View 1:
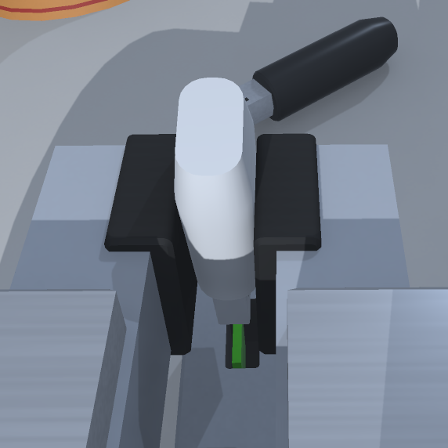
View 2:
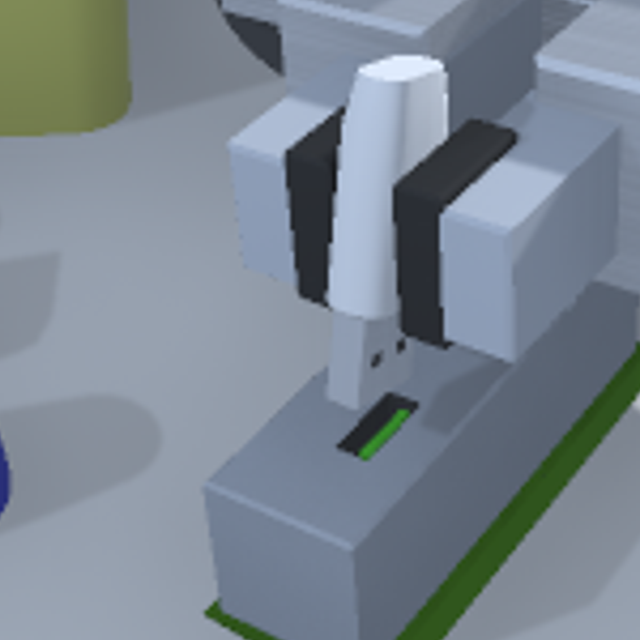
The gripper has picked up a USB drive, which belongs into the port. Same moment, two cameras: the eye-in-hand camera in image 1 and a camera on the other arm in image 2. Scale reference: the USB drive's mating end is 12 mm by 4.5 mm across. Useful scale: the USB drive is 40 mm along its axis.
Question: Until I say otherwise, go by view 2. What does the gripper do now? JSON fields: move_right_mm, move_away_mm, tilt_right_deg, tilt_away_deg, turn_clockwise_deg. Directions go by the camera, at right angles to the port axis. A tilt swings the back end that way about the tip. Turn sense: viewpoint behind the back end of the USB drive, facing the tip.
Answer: {"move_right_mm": 0.9, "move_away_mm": 2.6, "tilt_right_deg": -8, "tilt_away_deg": -13, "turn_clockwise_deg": -1}
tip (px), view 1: [235, 285]
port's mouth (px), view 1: [242, 332]
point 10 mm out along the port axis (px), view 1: [239, 292]
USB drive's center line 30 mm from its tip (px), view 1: [218, 178]
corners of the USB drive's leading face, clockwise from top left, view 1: [221, 248], [251, 248], [250, 324], [218, 325]
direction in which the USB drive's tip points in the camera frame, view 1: [-0.01, 0.46, 0.89]
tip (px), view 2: [368, 389]
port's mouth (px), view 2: [378, 425]
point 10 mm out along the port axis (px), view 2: [374, 362]
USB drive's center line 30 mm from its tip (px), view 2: [392, 152]
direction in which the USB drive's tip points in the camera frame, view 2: [-0.06, 0.90, 0.43]
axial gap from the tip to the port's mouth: 8.1 mm
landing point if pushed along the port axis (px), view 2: [372, 439]
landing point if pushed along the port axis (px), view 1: [238, 317]
